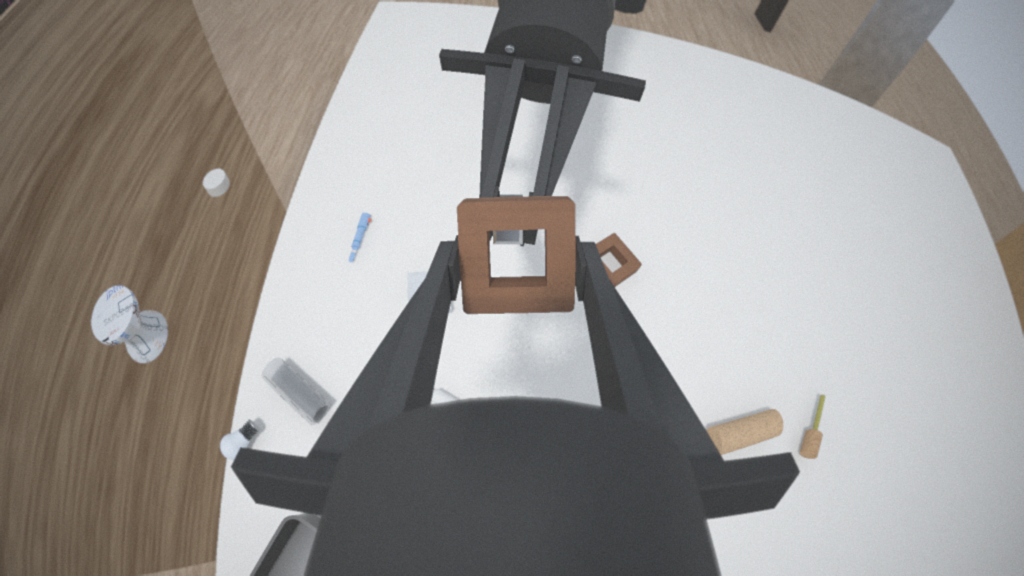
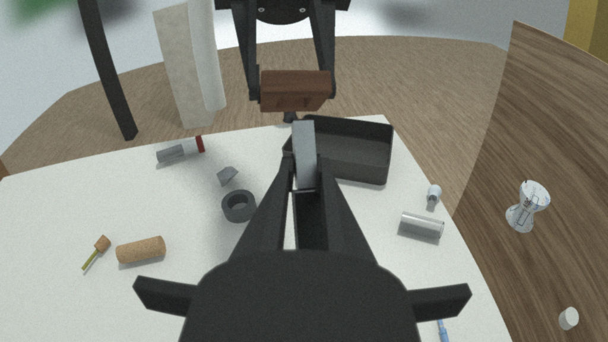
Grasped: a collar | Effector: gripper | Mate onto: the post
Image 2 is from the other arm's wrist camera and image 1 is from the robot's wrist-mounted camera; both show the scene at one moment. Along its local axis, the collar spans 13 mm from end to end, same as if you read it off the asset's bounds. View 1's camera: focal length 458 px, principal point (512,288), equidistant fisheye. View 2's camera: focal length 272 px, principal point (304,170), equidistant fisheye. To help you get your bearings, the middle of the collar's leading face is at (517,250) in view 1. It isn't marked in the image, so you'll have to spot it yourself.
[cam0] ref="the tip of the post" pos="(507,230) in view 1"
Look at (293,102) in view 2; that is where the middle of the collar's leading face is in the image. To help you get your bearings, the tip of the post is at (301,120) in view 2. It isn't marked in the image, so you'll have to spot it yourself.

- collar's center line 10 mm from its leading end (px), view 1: (517,257)
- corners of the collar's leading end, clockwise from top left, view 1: (461,198), (571,195), (570,299), (466,302)
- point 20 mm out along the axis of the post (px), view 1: (507,237)
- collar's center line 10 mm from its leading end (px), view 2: (292,87)
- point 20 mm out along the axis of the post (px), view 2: (299,86)
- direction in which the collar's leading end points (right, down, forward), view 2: [0.07, 1.00, -0.06]
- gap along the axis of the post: 12 mm
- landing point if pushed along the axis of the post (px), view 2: (294,122)
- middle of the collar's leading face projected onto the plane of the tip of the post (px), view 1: (517,245)
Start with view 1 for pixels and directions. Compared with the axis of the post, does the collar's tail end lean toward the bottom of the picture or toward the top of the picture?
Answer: down
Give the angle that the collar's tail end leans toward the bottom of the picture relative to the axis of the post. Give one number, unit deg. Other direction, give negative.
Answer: 4
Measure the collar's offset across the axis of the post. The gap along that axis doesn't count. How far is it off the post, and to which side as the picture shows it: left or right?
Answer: 4 mm to the right
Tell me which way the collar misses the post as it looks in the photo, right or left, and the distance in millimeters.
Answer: Right, 4 millimeters
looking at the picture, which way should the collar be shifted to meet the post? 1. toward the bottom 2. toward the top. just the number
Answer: 2
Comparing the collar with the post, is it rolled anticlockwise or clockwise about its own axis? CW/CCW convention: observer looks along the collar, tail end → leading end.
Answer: anticlockwise
